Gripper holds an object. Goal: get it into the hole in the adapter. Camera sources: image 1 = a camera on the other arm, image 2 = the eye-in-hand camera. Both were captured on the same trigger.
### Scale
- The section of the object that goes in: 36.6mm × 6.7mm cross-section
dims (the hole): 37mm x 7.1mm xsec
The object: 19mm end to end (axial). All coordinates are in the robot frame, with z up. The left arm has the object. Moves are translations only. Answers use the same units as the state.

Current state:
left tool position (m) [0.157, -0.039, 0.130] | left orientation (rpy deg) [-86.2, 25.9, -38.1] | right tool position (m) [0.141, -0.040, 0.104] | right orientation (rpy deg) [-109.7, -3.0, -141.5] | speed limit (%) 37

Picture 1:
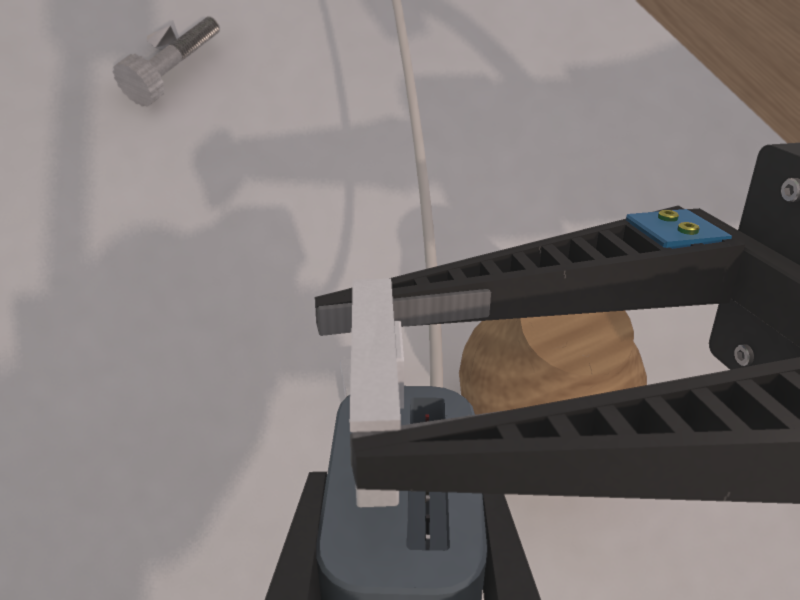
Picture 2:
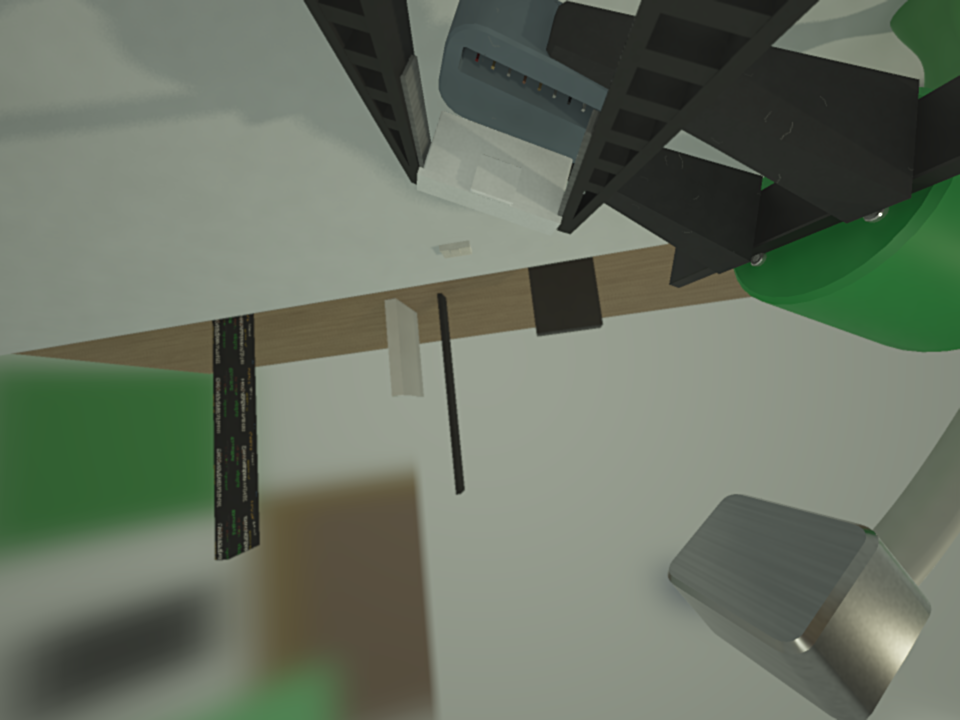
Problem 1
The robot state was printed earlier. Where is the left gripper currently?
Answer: [0.157, -0.039, 0.130]
